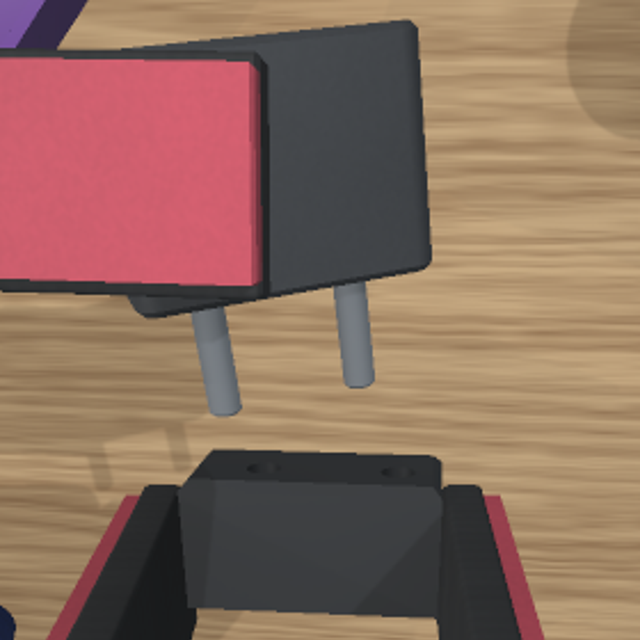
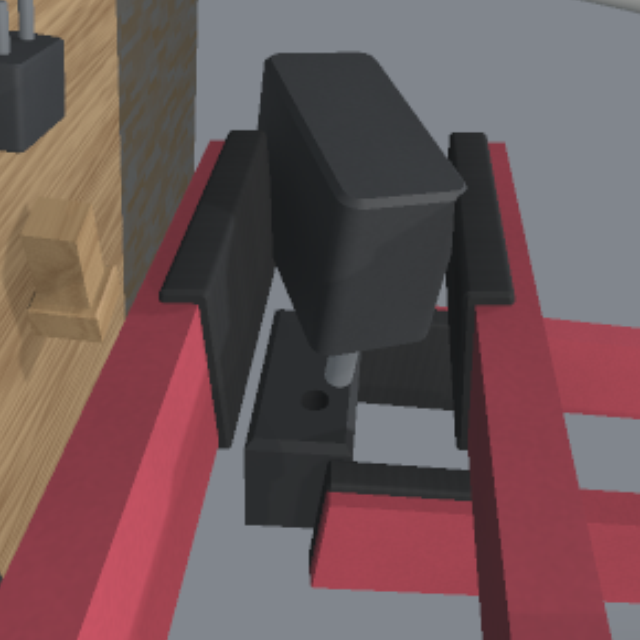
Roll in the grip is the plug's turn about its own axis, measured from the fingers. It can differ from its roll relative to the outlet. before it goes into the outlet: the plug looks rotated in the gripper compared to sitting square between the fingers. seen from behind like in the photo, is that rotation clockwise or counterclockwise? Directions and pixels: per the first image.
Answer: counterclockwise

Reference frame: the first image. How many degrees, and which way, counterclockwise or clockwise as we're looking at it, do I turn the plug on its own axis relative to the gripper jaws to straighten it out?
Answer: 23 degrees clockwise

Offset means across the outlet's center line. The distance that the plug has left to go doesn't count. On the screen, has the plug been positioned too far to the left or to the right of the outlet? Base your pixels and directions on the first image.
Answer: It has been positioned too far to the left.

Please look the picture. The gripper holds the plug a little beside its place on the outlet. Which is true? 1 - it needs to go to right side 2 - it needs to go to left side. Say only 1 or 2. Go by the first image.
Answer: 1

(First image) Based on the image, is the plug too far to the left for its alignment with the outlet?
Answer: Yes

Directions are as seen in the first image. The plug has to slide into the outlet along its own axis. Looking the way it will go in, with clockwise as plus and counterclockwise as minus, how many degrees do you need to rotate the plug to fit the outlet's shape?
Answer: +24°

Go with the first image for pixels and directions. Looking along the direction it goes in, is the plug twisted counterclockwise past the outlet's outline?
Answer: Yes.

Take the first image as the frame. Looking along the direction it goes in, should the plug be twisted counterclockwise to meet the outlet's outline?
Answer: No.

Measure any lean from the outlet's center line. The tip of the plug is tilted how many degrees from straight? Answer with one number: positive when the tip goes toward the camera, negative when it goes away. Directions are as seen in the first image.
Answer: -6°

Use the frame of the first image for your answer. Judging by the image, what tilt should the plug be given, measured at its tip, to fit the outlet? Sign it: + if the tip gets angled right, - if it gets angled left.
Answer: -7°

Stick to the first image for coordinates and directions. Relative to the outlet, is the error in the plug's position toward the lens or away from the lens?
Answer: Away from the lens
